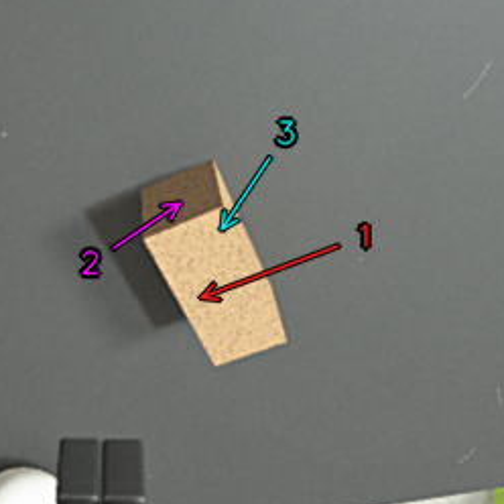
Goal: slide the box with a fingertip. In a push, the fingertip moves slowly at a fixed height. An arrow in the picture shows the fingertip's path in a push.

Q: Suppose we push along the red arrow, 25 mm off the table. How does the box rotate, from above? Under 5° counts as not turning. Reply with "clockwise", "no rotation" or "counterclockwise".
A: clockwise
